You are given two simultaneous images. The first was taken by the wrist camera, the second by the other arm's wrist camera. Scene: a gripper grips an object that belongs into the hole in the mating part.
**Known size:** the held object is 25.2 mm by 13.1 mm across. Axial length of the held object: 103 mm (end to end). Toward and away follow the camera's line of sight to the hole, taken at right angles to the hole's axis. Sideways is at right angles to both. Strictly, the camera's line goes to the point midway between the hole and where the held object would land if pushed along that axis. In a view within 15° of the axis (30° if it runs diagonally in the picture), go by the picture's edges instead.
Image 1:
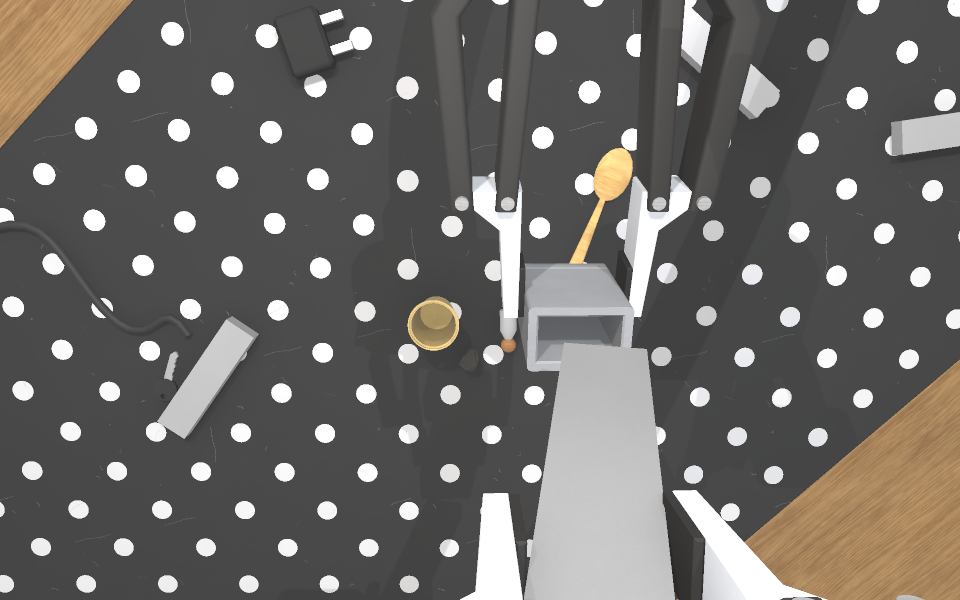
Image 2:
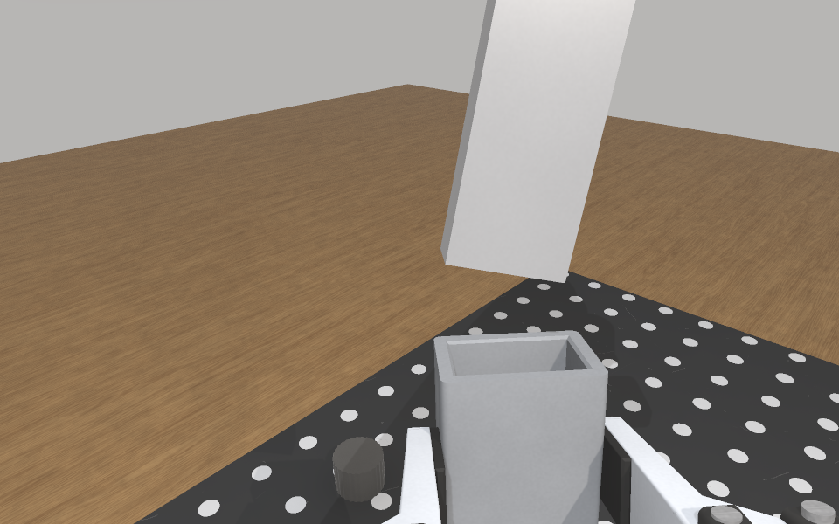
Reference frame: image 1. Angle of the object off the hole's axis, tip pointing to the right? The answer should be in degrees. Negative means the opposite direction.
10.9

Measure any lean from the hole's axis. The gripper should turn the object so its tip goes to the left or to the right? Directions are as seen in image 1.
So the tip goes to the left.

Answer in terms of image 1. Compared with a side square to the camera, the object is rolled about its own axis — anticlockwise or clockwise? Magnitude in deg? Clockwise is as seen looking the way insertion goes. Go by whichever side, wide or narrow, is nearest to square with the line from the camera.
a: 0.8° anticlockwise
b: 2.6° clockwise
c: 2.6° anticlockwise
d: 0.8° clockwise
b

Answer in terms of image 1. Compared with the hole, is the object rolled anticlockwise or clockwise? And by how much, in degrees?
0.0°

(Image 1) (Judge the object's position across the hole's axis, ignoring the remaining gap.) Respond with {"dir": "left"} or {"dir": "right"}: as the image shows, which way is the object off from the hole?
{"dir": "right"}

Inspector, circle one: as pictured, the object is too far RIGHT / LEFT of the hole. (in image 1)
Right
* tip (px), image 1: (603, 364)
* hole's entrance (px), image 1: (579, 339)
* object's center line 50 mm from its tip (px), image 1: (601, 457)
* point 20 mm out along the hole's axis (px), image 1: (590, 366)
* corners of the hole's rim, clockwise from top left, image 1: (538, 317), (623, 316), (619, 361), (537, 362)
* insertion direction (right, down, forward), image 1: [-0.03, -0.36, 0.93]
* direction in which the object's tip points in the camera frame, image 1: [0.17, -0.36, 0.92]
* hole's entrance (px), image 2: (515, 354)
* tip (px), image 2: (500, 265)
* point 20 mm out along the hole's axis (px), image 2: (516, 270)
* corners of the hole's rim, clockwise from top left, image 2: (449, 342), (567, 336), (588, 367), (455, 374)
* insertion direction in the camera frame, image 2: [0.03, 0.96, 0.28]
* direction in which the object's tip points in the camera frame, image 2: [-0.17, 0.95, 0.26]
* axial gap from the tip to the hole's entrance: 22 mm
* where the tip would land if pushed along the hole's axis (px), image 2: (499, 357)
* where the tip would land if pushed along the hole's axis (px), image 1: (591, 336)

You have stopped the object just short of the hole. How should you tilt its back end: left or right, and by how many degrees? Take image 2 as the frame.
Left, 11.2°
